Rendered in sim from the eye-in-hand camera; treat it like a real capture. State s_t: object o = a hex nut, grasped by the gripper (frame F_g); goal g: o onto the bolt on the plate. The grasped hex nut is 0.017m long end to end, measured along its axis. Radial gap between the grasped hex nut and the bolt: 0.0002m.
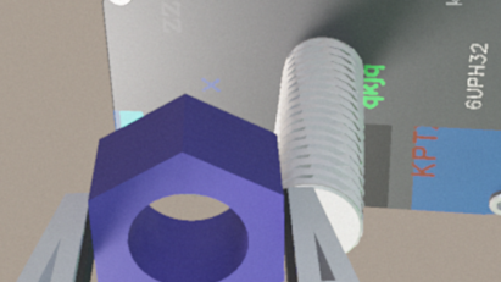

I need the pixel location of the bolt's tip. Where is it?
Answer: (313, 225)
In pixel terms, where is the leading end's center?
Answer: (190, 176)
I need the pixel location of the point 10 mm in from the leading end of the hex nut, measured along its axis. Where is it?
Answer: (189, 213)
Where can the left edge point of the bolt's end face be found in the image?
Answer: (267, 217)
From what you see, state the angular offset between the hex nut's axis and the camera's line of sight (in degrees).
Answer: 39
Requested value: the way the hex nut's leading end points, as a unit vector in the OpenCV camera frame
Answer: [0.01, -0.43, 0.90]
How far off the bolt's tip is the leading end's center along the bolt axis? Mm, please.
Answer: 9 mm
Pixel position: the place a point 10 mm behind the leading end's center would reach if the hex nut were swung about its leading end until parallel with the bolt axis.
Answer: (181, 213)
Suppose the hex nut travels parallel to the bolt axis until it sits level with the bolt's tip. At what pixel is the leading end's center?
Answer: (197, 147)
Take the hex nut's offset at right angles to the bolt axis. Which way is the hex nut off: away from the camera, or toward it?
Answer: toward
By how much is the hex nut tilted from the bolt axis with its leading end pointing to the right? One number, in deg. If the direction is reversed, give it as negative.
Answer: -8
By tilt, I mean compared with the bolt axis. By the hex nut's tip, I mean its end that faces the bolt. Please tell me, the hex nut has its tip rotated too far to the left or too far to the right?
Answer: Too far to the left.
